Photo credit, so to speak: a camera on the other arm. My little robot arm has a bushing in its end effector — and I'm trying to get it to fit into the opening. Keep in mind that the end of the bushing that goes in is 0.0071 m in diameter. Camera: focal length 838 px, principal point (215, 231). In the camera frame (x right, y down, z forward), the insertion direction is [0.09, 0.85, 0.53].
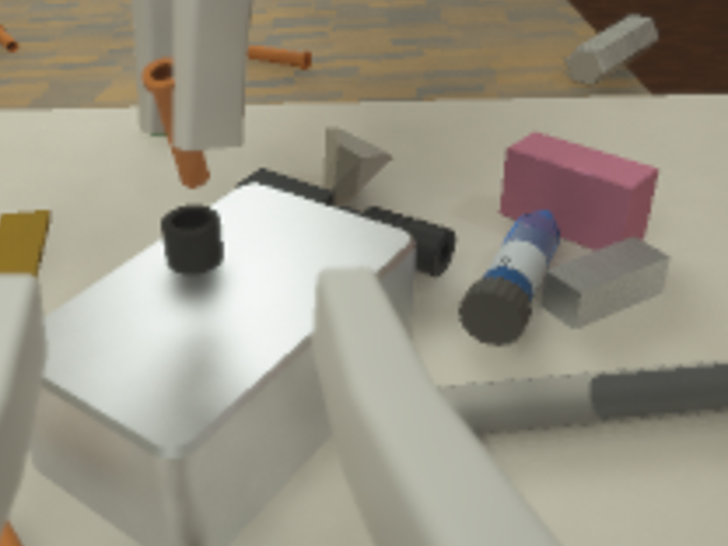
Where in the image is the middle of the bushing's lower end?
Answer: (195, 177)
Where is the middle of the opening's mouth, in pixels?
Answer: (190, 219)
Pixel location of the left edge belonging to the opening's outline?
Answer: (171, 221)
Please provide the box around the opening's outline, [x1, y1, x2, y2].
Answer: [171, 209, 209, 229]
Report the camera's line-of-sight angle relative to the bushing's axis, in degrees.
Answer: 45
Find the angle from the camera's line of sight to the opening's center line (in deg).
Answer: 59
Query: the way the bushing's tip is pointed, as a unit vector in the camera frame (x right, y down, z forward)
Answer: [0.19, 0.63, 0.75]
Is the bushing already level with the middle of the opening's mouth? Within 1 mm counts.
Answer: No
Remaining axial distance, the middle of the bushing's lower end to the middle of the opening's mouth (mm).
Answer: 10.9 mm
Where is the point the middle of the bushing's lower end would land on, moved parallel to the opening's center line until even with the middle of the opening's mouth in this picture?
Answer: (199, 216)
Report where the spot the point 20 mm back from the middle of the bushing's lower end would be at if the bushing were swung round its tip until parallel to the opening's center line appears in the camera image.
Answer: (186, 99)
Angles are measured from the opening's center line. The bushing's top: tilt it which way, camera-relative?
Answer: Away from the camera.
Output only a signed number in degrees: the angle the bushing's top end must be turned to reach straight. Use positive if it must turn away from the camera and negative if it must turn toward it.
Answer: 17
